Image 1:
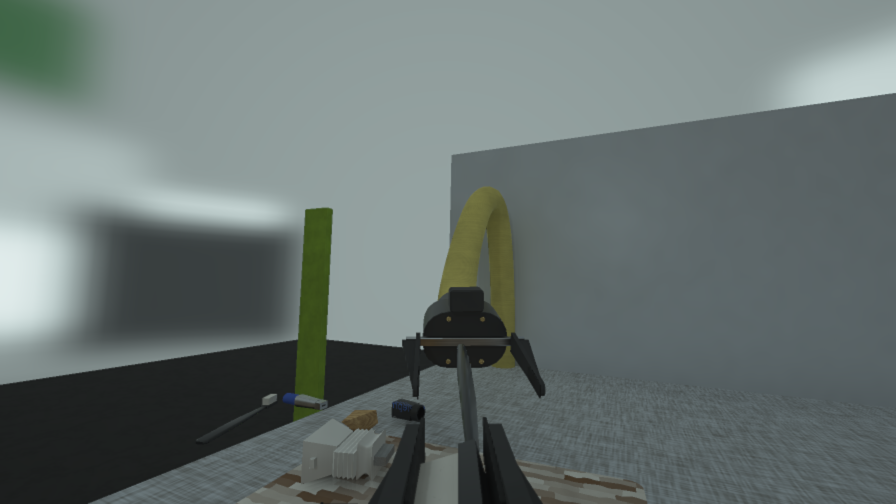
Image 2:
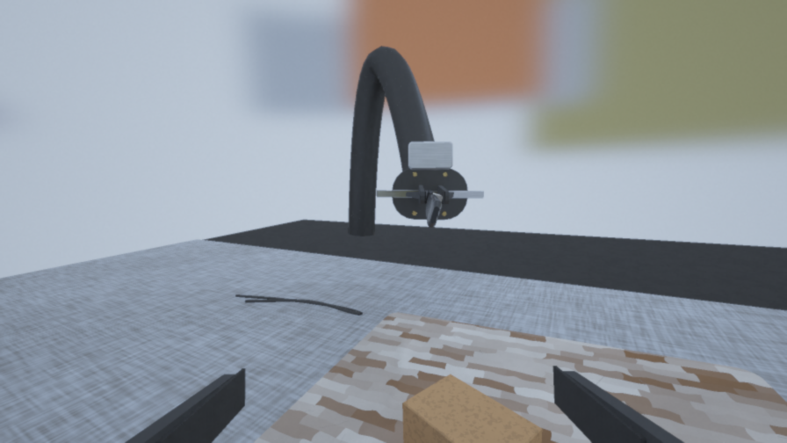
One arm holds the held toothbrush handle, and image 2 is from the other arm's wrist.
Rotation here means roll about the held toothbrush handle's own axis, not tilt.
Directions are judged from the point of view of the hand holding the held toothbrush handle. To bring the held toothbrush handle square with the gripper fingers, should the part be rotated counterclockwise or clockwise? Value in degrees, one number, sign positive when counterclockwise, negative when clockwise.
-16
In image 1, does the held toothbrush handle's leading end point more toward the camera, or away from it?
Away
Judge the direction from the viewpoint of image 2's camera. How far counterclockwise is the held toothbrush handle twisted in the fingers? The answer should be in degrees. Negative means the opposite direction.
-16
